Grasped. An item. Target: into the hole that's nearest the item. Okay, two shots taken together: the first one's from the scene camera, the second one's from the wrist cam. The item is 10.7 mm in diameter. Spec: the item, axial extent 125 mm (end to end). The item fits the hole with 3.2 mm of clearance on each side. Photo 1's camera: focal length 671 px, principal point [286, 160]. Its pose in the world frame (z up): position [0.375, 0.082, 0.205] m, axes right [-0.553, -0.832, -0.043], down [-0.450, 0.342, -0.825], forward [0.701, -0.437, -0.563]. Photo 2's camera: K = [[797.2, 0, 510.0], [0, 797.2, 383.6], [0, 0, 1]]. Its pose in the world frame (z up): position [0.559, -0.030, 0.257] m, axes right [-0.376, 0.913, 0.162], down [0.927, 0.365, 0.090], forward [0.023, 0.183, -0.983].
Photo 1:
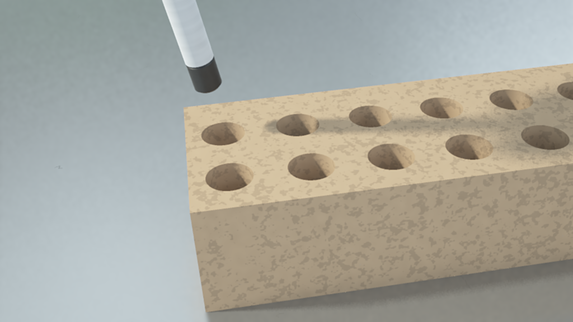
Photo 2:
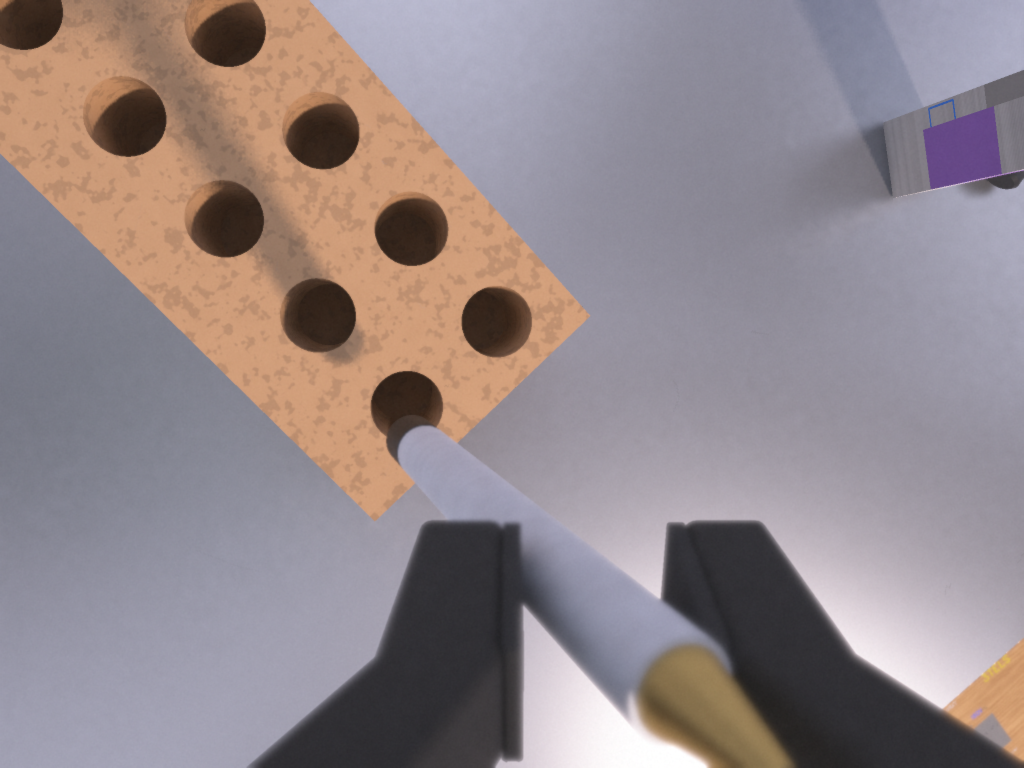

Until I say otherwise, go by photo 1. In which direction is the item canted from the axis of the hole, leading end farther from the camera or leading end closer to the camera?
farther

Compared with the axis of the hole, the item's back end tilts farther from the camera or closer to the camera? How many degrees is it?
closer, 6 deg

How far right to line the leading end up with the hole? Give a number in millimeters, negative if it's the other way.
3.3

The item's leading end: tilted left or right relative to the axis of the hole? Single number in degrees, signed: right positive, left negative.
10

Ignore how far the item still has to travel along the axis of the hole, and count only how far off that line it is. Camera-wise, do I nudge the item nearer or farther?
nearer

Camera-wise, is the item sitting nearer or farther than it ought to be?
farther
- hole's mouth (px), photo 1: [223, 133]
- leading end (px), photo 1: [208, 86]
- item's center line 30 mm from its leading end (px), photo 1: [184, 17]
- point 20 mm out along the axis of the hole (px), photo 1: [217, 88]
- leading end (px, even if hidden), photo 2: [410, 438]
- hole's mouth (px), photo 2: [407, 406]
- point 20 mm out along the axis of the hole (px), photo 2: [410, 417]
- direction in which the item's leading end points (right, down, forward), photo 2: [-0.35, -0.15, 0.93]
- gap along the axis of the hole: 19.6 mm
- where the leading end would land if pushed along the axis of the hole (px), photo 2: [406, 425]
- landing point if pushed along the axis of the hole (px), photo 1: [214, 130]
